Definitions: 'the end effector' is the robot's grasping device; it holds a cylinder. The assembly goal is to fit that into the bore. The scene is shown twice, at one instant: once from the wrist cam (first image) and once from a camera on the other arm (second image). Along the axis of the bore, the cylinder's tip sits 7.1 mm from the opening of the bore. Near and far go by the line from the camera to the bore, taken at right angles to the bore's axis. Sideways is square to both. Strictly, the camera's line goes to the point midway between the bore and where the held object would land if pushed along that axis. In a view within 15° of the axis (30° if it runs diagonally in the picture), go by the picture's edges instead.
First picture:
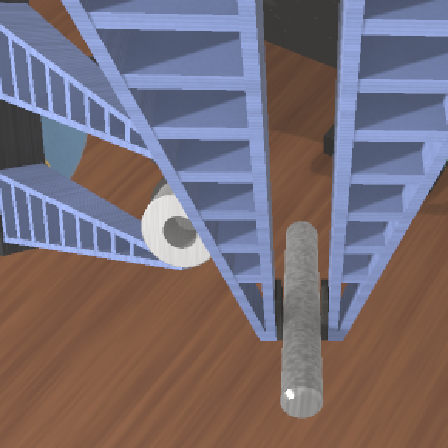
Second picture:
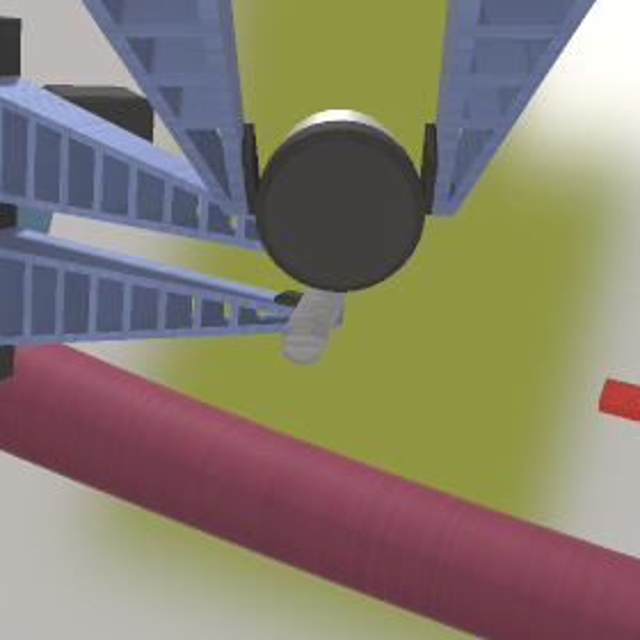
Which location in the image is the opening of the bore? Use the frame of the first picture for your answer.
[180, 232]
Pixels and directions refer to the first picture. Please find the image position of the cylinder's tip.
[301, 233]
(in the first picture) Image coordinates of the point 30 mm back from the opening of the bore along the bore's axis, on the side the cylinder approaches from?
[153, 279]
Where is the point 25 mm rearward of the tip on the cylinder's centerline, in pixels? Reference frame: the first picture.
[301, 285]
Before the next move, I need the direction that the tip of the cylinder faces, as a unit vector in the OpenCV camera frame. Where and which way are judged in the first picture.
[-0.04, -0.64, 0.77]
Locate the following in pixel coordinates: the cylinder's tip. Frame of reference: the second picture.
[301, 345]
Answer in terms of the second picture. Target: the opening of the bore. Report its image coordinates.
[340, 174]
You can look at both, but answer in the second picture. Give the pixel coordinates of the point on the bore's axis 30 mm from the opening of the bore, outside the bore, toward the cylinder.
[340, 135]
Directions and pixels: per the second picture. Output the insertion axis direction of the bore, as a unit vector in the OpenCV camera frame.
[0.02, 0.30, -0.95]
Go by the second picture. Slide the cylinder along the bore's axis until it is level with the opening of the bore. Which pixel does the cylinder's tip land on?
[299, 361]
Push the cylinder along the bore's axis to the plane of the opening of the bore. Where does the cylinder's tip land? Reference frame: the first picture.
[303, 223]
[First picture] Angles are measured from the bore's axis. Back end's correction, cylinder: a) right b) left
b
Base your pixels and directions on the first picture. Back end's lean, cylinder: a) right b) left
a
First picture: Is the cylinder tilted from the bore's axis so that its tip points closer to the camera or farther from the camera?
closer
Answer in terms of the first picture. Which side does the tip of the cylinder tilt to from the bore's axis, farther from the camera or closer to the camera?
closer
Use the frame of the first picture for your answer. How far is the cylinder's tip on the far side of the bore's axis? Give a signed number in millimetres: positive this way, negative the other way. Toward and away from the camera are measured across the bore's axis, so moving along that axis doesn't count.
-16.4
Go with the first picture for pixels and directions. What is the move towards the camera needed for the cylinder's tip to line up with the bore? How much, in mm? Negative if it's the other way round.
-16.4
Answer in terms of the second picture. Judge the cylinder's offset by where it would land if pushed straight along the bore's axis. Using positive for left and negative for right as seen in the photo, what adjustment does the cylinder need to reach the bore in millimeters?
-5.2 mm
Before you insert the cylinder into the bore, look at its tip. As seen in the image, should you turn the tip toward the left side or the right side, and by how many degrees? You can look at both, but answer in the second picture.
The right side, 7.6 degrees
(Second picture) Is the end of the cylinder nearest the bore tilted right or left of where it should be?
left
